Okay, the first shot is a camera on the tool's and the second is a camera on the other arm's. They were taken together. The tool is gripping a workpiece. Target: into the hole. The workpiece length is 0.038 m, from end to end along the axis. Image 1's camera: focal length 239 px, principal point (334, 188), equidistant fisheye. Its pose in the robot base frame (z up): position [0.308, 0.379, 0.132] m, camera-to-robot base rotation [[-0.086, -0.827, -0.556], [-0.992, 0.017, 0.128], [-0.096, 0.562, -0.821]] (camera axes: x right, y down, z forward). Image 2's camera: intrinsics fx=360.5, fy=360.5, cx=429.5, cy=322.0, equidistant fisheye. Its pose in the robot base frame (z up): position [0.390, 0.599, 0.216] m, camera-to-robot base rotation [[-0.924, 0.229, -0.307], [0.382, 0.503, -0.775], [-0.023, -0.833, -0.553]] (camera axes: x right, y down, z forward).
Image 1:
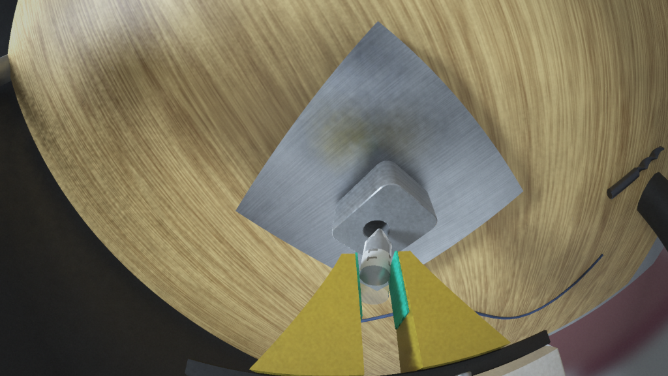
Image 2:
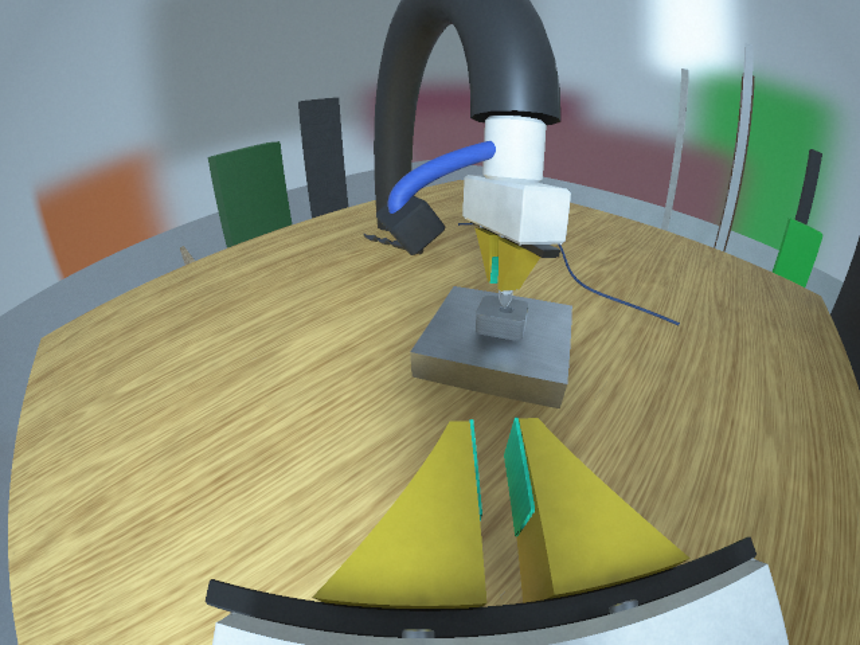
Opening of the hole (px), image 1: (376, 230)
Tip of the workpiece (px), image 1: (379, 231)
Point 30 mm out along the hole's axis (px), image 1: (378, 282)
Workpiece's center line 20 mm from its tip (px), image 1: (376, 261)
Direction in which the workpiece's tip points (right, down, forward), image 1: [0.22, -0.47, 0.86]
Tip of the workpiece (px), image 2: (504, 307)
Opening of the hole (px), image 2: (506, 309)
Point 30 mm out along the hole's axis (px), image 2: (509, 279)
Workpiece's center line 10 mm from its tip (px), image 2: (505, 298)
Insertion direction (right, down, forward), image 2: [0.02, 0.83, 0.55]
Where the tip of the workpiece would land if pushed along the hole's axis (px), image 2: (504, 308)
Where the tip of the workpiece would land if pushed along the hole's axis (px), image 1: (379, 228)

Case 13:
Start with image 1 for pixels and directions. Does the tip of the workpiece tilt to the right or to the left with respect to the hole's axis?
Right

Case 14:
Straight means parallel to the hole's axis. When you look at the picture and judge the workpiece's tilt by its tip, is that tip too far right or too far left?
The tip is too far right.

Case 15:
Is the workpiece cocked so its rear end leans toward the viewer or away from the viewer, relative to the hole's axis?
Toward

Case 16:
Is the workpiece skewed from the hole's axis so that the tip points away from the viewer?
Yes
